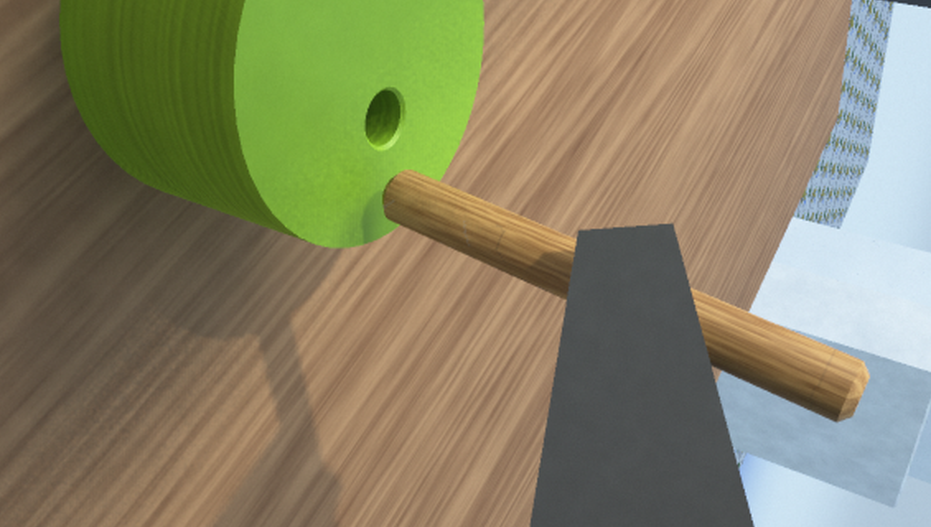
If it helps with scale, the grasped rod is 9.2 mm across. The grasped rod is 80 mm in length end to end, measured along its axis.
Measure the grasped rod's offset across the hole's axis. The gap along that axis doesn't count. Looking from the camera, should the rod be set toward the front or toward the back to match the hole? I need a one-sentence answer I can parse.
It should be set toward the front.
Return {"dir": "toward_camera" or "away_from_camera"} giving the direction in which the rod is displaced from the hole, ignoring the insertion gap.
{"dir": "away_from_camera"}
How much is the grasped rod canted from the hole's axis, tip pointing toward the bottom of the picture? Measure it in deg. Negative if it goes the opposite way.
-6
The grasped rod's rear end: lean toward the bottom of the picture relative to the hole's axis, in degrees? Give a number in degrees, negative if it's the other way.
6
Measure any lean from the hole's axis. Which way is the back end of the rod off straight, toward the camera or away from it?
Away from the camera, by 2°.
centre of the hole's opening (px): (385, 119)
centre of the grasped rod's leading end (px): (393, 192)
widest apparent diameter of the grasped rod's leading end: 36 px
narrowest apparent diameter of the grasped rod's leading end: 20 px
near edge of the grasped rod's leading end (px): (383, 189)
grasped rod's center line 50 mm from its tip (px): (663, 310)
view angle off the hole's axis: 54°
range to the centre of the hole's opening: 15.3 cm
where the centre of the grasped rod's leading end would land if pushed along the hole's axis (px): (374, 186)
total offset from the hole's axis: 11.4 mm
